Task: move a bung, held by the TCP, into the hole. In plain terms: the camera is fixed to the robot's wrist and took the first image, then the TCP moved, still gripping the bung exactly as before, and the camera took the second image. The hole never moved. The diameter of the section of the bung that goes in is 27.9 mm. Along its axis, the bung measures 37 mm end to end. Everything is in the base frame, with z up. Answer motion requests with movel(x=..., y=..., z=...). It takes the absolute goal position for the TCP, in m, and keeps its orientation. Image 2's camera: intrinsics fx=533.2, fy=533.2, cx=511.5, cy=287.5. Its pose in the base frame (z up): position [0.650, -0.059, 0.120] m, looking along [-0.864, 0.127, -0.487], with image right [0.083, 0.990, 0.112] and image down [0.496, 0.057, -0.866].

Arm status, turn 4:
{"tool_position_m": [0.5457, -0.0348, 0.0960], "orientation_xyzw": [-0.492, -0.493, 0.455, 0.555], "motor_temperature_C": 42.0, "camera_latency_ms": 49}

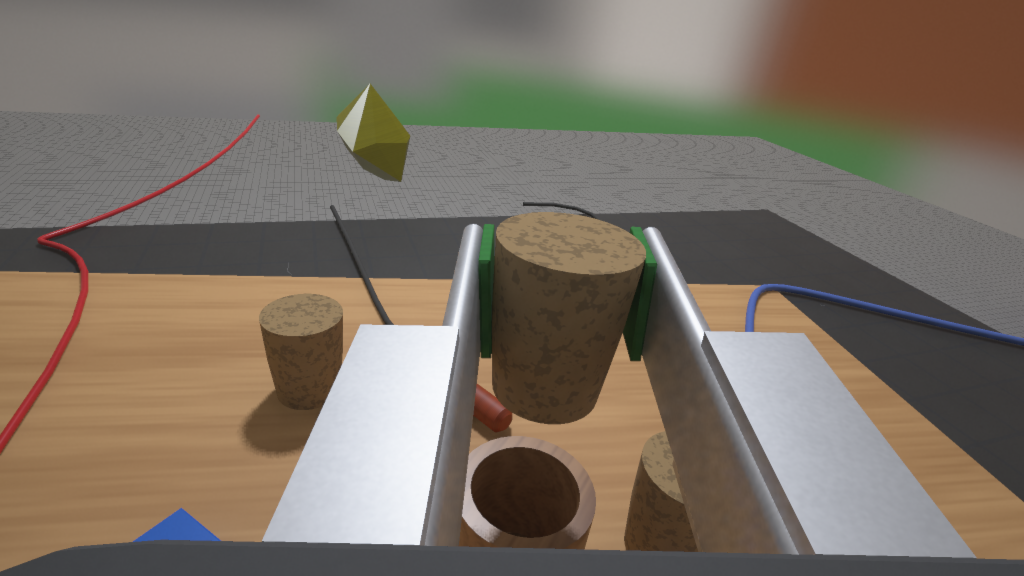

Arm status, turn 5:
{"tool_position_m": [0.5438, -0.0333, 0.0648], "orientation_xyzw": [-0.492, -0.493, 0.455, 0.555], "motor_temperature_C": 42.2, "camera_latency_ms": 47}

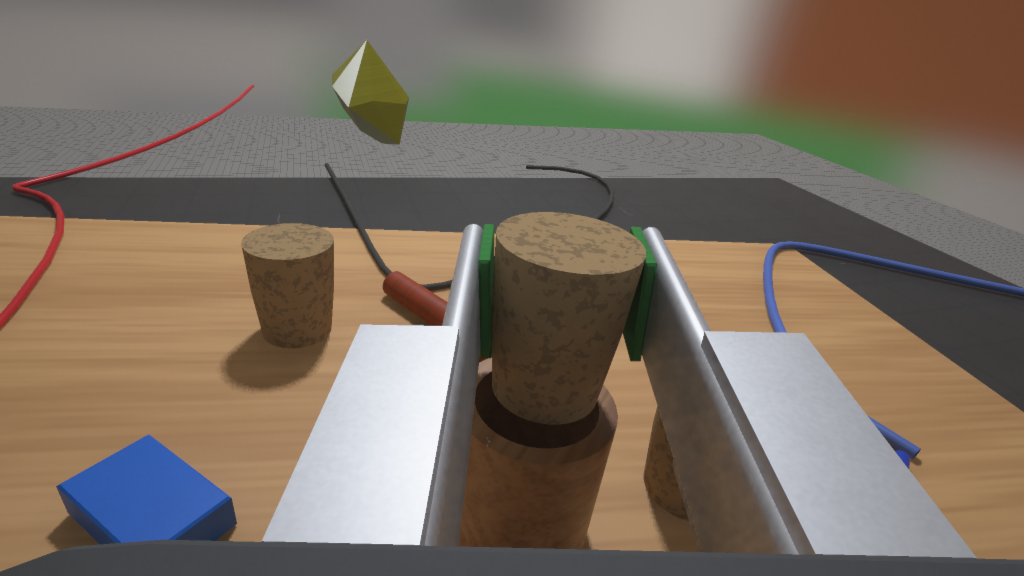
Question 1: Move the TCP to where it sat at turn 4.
movel(x=0.5457, y=-0.0348, z=0.0960)
